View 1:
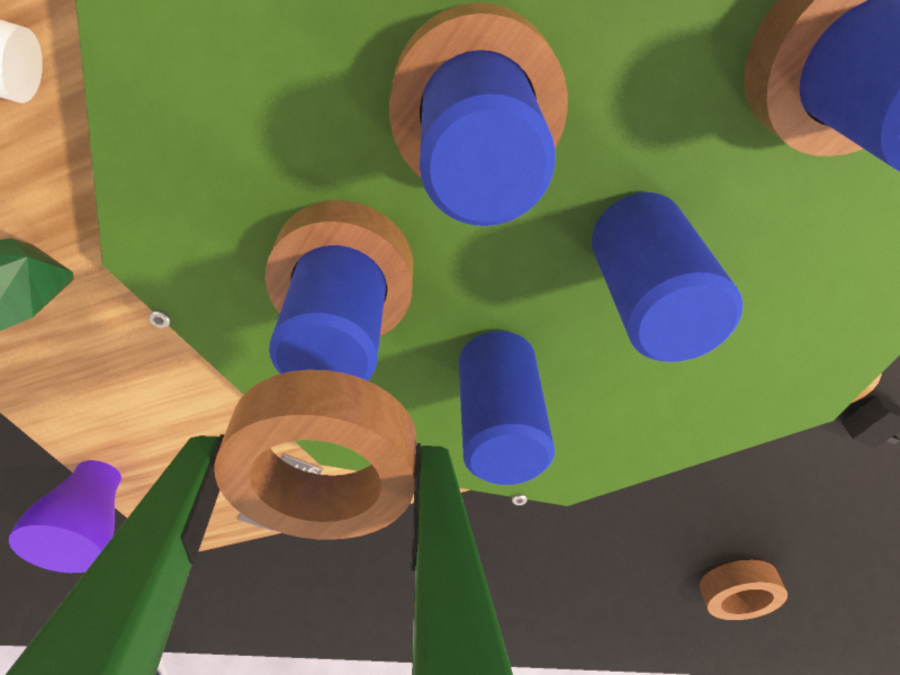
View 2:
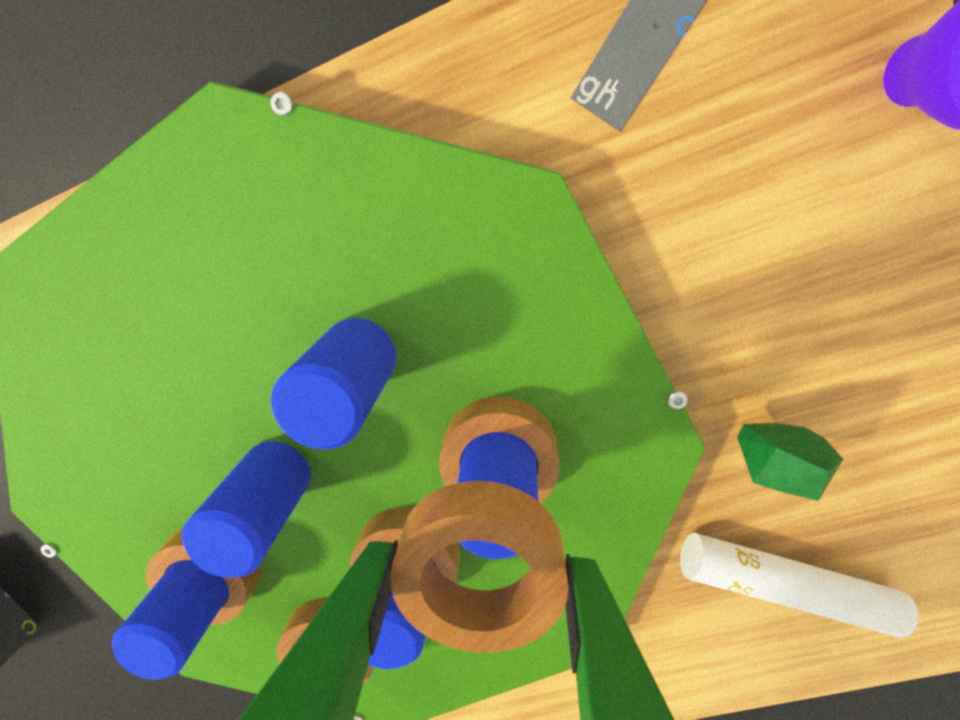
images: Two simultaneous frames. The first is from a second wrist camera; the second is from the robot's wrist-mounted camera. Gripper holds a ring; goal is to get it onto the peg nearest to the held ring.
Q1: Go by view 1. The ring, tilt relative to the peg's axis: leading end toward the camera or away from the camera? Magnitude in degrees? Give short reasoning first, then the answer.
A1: If it were straight, the ring would be seen about 49° from end-on
It's seen about 49° from end-on
Its back end leans 49 - 49 = 0°
Answer: 0°
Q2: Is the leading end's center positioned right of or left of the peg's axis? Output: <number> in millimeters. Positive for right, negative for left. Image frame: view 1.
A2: 4.2
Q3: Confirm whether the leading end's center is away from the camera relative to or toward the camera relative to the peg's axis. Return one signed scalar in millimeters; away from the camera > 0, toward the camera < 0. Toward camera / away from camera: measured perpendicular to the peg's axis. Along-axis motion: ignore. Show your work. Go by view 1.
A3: View 1: leading end at (325, 436), peg at (322, 361)
View 2: leading end at (481, 548), peg at (494, 528)
Let g be the gap along the axis, d the offset away from view 1's camera, and s the offset to the right in view 1
s ≈ 4.2 mm
In view 1 it looks 16.1 mm out along the axis: 0.67 g + 0.74 d - 0.02 s = 16.1
In view 2 it looks 5.1 mm out along the axis: 0.63 g - 0.76 d - 0.15 s = 5.1
Solving: g = 17.0 mm, d = 6.5 mm
Answer: 6.5
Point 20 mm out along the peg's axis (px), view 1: (307, 424)
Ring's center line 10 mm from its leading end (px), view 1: (318, 473)
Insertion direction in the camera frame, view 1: [-0.01, -0.63, 0.78]
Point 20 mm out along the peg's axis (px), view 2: (490, 582)
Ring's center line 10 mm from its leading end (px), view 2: (479, 579)
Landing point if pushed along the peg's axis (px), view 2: (485, 506)
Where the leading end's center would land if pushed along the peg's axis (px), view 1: (335, 384)
